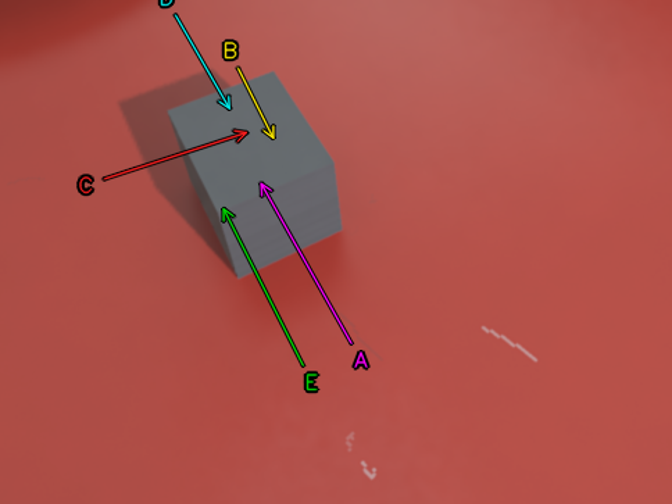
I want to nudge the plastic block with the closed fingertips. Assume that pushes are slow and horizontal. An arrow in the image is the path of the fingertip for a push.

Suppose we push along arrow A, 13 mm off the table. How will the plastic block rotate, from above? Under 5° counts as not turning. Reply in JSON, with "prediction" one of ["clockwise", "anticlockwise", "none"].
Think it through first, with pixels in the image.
The push goes from (351, 343) to (261, 183).
In the image, it goes mostly up.
The center of mass is at (256, 171). Projected to the push's height, it's at (258, 178).
The push's line passes through the center of mass.
Pushing up, through the center of mass, slides it with almost no turn.
Answer: {"prediction": "none"}
